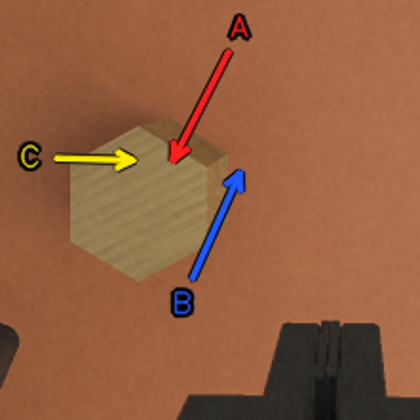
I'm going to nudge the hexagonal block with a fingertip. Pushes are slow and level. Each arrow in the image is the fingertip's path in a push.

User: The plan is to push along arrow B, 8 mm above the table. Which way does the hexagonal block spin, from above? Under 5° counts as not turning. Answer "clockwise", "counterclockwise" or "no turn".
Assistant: counterclockwise
